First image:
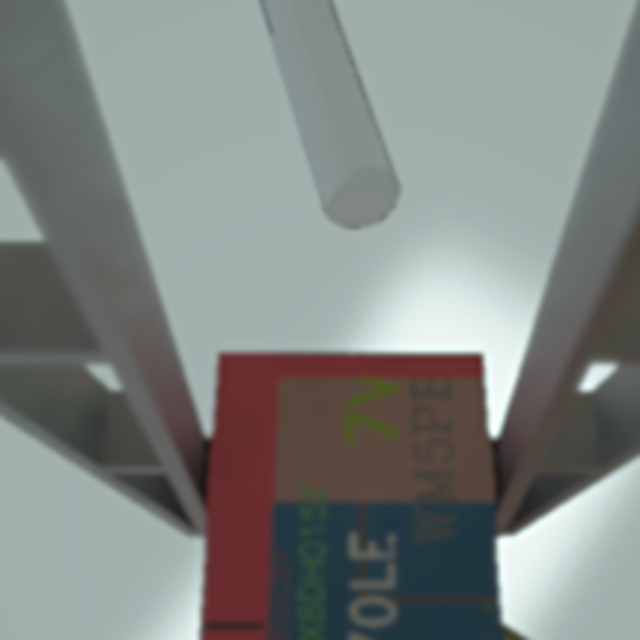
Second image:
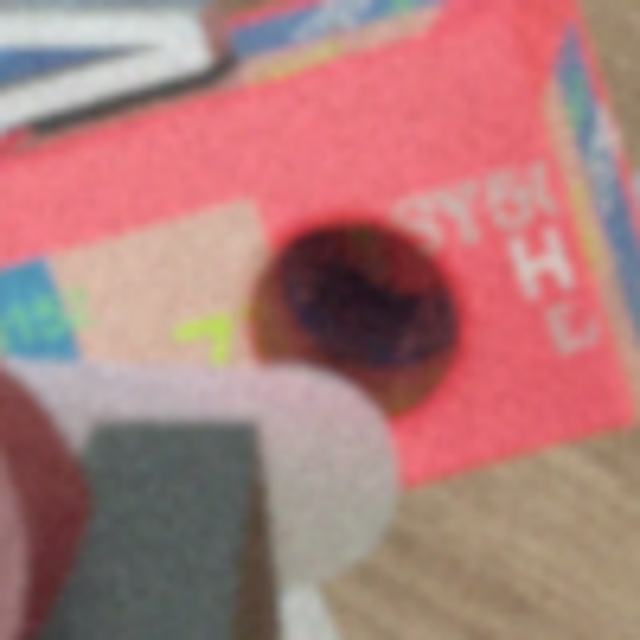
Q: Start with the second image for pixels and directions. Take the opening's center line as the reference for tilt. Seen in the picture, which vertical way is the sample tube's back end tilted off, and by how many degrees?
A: Up, 14.1°

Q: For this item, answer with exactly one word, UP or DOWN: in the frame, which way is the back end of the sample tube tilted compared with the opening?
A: UP

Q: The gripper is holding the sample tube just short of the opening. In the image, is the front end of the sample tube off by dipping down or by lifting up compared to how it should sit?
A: down

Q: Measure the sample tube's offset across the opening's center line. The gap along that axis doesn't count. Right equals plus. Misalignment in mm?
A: 1.7 mm

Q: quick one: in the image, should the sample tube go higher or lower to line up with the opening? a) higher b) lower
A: b

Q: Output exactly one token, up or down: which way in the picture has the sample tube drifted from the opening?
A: up

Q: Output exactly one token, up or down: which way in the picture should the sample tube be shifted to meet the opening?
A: down
